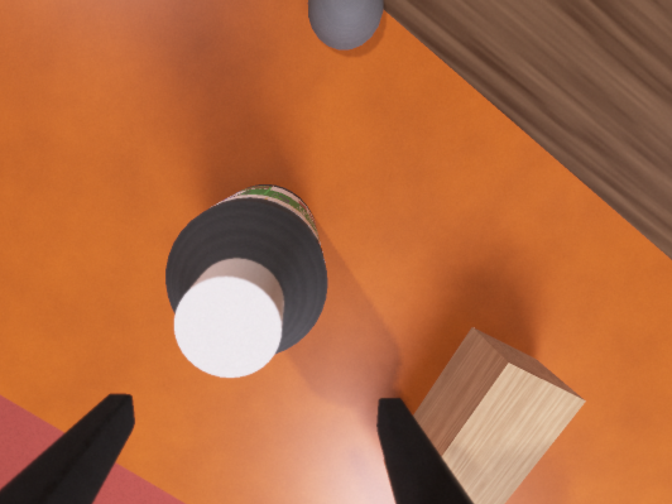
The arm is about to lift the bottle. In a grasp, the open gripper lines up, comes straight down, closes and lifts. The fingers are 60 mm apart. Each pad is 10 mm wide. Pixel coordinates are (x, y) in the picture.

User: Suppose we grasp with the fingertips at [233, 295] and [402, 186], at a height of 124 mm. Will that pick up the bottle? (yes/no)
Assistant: no
